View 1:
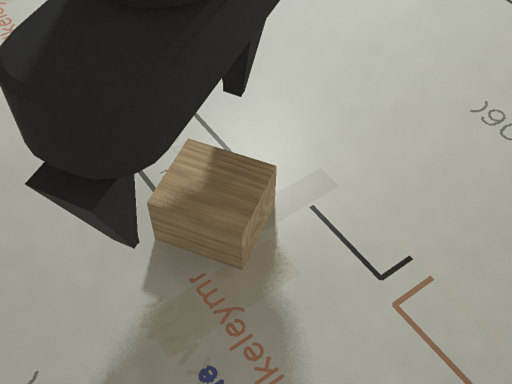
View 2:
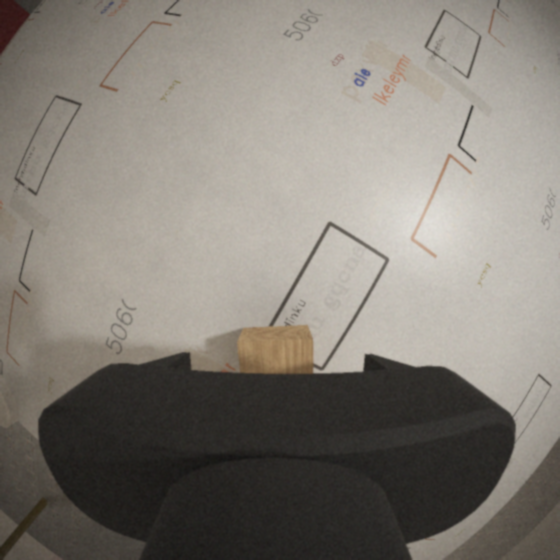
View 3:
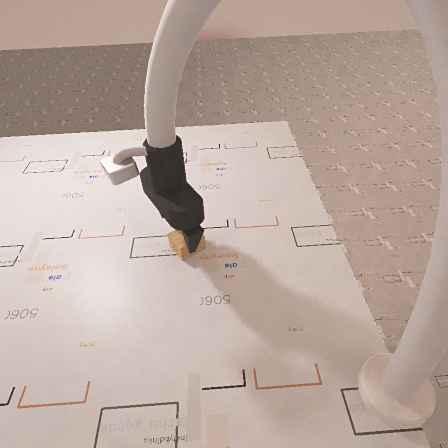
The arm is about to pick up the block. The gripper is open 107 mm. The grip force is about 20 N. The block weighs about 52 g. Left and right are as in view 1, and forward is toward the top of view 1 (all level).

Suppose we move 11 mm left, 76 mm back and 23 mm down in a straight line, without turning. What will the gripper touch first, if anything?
The block
